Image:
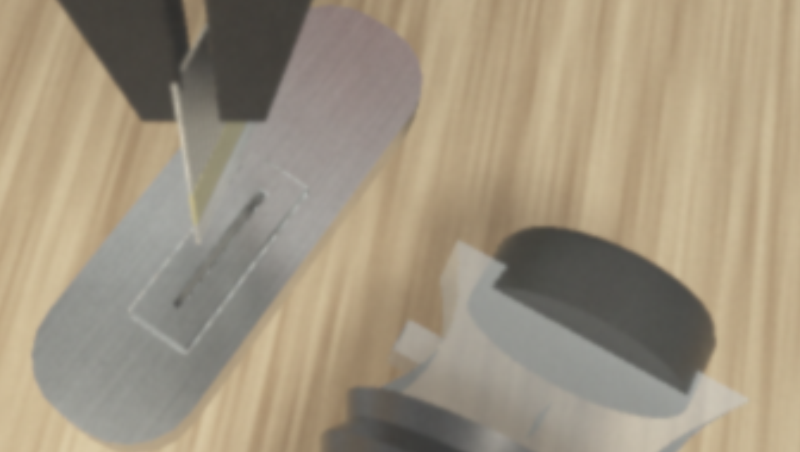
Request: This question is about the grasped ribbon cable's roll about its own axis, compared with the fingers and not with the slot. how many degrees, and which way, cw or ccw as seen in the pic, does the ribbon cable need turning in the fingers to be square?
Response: 19° ccw

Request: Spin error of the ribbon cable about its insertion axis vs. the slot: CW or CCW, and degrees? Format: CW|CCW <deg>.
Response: CCW 16

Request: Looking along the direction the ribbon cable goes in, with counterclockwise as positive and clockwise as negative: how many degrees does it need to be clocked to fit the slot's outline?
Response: -16°

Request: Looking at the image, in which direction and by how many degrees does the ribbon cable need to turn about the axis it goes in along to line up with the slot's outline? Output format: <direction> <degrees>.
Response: clockwise 16

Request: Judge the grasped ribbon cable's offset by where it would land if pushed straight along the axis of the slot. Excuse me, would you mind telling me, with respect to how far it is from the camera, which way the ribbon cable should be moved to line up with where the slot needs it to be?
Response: Nearer the camera

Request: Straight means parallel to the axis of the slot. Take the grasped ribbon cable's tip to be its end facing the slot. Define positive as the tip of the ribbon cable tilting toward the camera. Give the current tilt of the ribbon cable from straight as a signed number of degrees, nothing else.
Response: 16

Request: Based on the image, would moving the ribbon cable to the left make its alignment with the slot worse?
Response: No
